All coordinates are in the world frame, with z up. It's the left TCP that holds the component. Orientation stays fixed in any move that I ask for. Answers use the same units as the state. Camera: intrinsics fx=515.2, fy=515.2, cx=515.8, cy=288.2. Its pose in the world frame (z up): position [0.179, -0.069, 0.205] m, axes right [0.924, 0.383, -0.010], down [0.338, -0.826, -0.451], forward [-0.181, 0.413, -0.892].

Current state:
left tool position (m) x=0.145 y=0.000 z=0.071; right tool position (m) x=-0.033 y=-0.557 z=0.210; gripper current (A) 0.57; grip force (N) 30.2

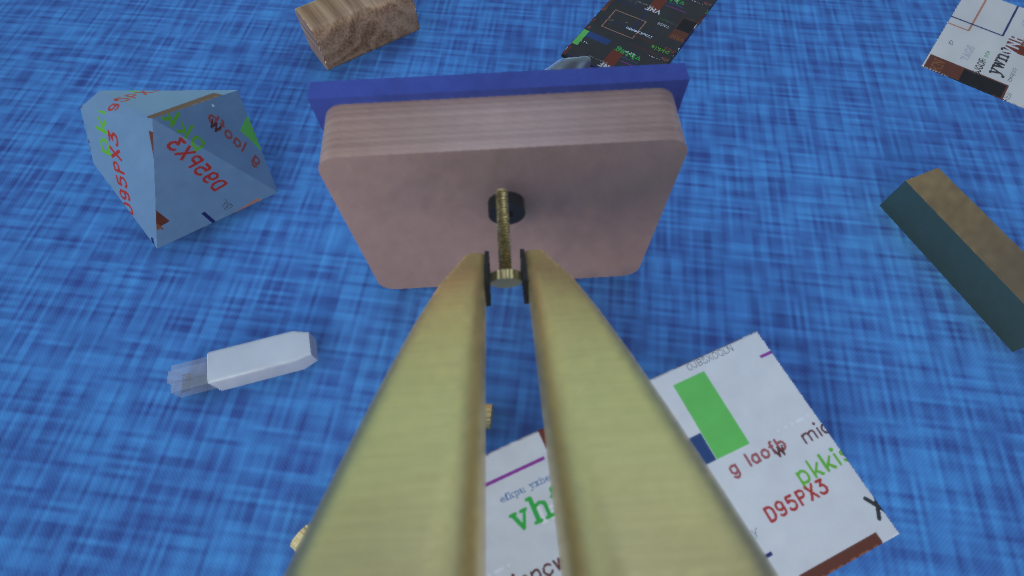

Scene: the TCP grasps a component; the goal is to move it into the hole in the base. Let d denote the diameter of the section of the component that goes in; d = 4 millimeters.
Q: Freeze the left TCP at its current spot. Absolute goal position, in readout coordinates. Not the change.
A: x=0.145 y=0.000 z=0.071
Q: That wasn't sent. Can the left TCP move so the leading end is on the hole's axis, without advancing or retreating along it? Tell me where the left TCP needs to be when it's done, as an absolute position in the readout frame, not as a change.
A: x=0.146 y=0.001 z=0.058
